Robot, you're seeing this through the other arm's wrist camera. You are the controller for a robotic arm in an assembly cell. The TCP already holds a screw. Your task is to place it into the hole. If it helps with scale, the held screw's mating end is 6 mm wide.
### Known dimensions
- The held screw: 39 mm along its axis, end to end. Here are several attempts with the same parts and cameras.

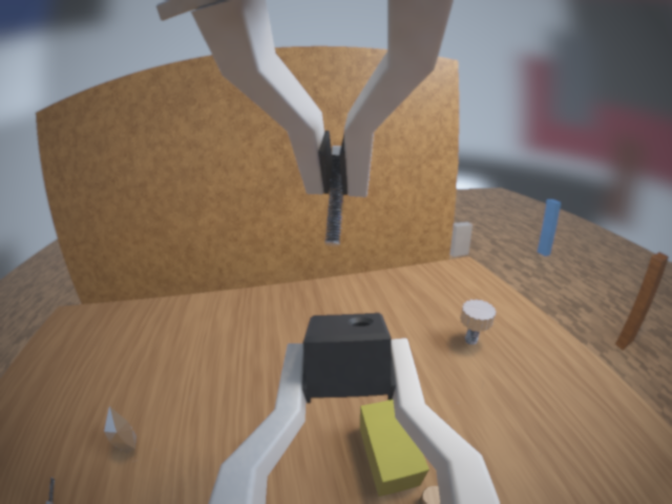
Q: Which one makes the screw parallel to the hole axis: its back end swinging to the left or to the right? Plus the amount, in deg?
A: left, 7°
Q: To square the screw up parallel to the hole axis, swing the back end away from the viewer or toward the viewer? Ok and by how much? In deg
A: toward, 18°
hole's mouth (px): [360, 321]
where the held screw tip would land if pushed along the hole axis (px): [336, 320]

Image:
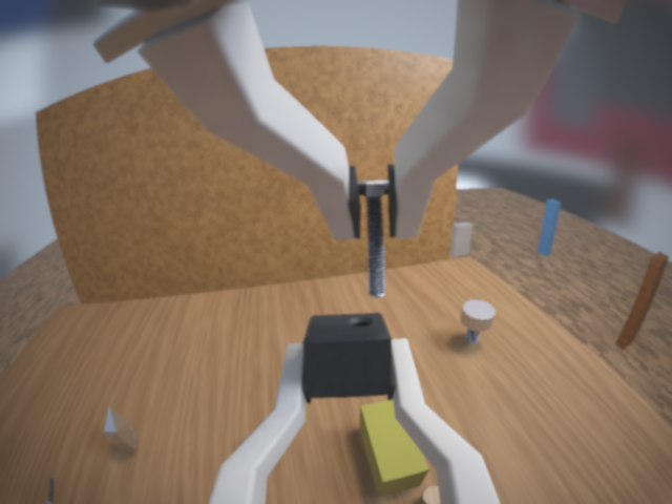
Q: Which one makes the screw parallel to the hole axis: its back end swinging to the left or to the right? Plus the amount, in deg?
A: 0°
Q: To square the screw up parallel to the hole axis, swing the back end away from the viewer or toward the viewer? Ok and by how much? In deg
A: away, 8°
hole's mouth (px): [360, 321]
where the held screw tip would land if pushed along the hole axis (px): [377, 325]

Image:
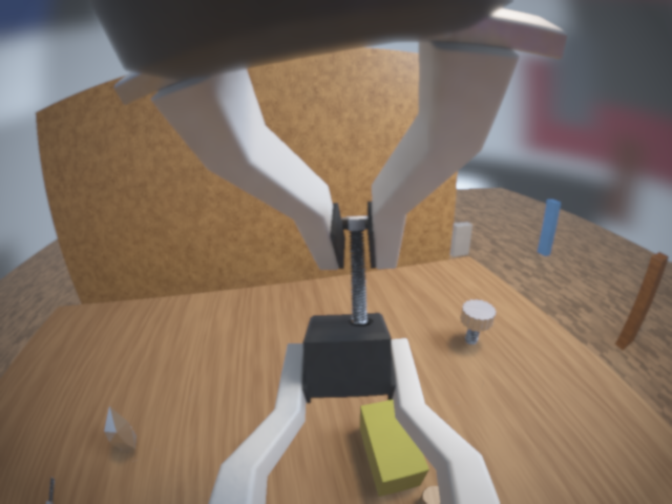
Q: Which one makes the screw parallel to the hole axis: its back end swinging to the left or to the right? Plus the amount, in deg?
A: 0°
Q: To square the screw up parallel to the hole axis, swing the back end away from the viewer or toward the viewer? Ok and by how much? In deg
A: 0°
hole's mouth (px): [360, 321]
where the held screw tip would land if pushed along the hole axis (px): [359, 321]

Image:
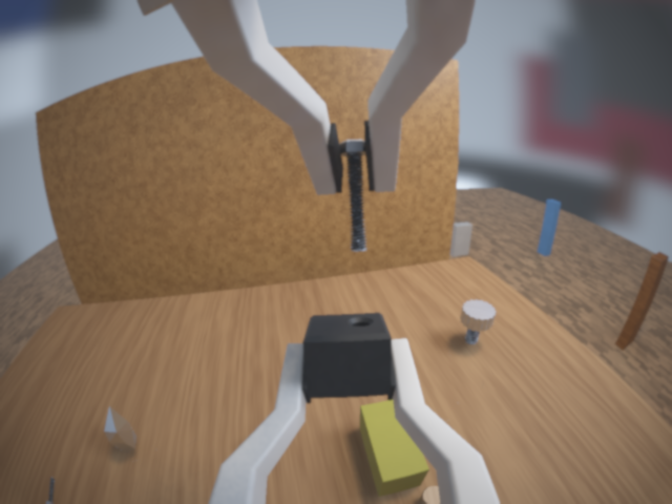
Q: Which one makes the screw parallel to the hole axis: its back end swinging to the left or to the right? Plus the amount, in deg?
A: 0°
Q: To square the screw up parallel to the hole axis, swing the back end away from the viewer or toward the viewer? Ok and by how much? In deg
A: 0°
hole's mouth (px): [360, 321]
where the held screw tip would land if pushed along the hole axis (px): [360, 321]

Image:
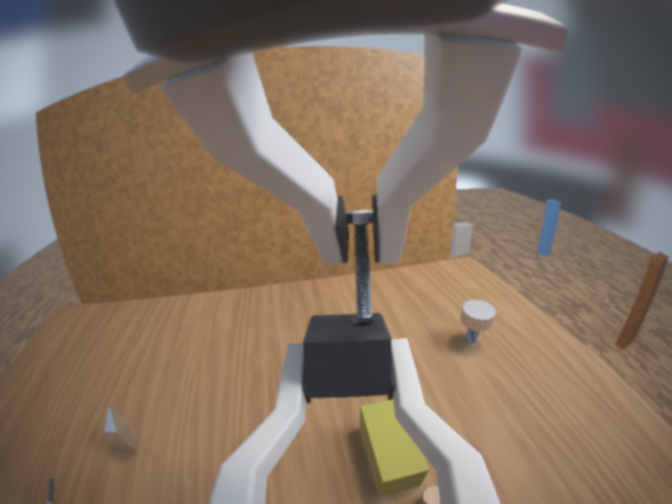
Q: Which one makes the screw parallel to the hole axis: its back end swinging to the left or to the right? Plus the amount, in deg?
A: 0°
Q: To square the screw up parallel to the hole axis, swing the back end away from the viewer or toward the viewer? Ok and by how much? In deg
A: 0°
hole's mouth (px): [360, 321]
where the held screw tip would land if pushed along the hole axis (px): [364, 321]

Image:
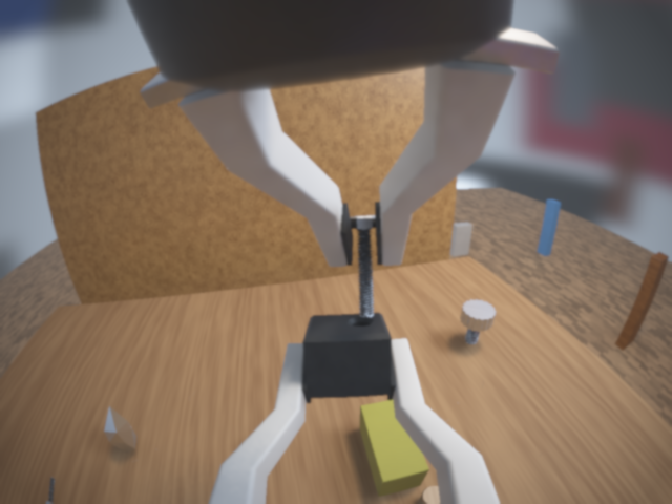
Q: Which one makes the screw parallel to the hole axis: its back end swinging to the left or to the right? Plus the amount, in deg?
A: 0°
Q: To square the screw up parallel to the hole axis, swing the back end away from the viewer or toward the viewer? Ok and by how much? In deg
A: 0°
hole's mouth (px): [360, 321]
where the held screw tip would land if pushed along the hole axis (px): [366, 315]

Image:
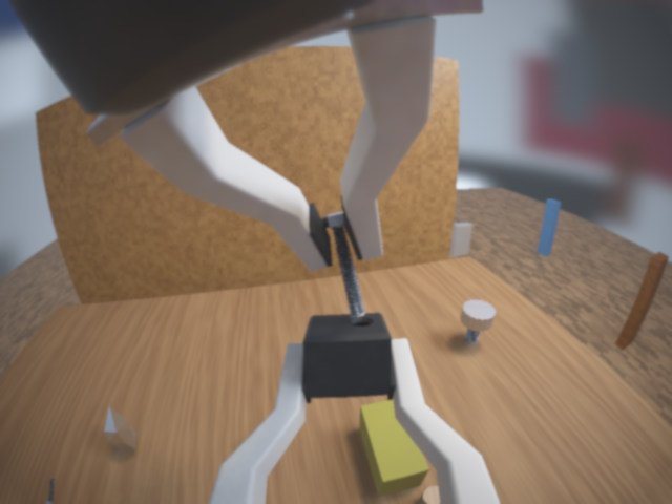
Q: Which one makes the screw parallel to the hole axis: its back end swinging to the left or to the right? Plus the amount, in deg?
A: right, 10°
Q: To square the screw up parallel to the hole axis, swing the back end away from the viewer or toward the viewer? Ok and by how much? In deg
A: toward, 1°
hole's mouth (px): [360, 321]
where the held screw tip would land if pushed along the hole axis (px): [358, 320]

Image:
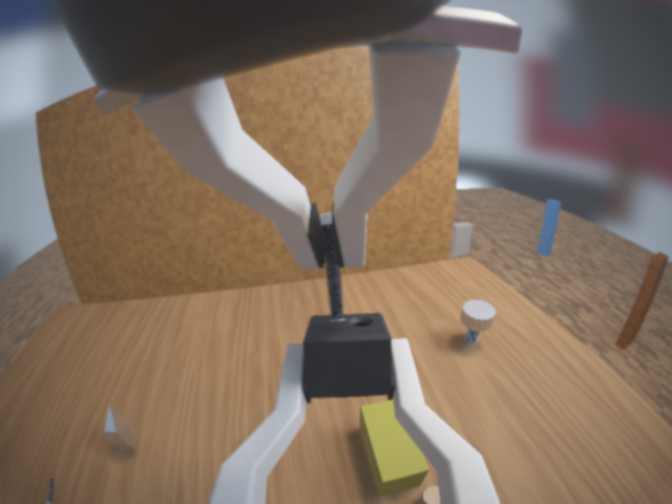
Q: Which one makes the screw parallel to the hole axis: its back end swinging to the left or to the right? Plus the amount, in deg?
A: right, 3°
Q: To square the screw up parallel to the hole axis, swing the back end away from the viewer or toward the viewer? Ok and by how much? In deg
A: toward, 22°
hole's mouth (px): [360, 321]
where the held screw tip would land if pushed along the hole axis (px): [338, 329]
